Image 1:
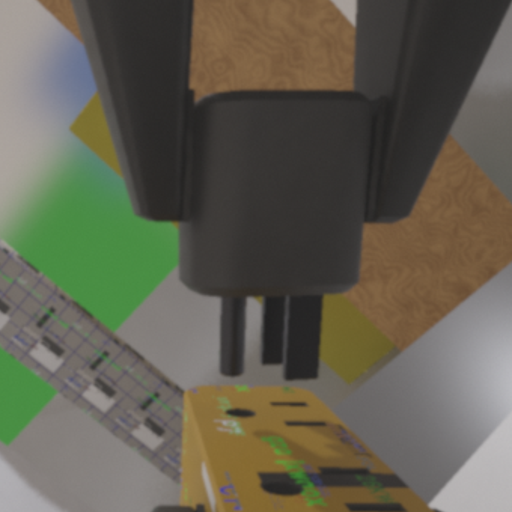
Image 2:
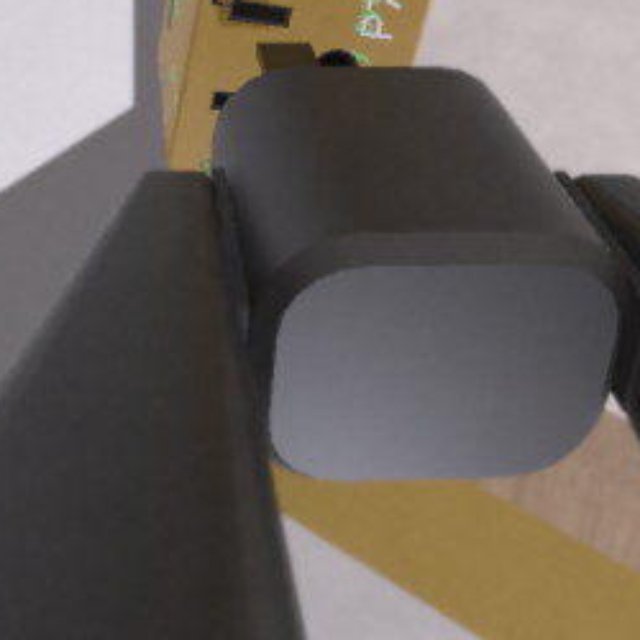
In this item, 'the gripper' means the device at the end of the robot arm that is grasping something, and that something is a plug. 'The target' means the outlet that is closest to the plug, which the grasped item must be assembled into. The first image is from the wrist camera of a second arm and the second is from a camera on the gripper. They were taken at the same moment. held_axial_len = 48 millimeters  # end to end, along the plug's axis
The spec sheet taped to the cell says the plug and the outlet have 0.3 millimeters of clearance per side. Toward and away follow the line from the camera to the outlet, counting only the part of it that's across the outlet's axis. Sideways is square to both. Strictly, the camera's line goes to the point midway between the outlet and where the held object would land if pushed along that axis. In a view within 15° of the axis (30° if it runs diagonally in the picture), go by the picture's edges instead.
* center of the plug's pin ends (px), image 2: (320, 94)
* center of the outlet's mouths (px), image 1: (270, 413)
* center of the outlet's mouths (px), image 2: (290, 64)
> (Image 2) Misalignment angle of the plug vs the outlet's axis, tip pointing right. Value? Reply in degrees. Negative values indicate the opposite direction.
-1.3
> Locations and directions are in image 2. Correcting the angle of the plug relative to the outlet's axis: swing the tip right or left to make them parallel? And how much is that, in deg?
right, 1.3°
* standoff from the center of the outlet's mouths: 8.2 mm
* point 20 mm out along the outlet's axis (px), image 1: (278, 311)
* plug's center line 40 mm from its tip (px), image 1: (270, 150)
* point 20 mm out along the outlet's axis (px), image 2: (317, 145)
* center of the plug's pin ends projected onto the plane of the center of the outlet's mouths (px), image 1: (258, 413)
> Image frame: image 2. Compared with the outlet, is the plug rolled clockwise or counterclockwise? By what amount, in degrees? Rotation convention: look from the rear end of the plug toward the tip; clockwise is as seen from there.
counterclockwise, 7.6°
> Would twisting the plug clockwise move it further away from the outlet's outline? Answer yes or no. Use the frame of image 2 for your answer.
No
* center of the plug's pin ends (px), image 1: (261, 373)
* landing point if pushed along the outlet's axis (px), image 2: (309, 64)
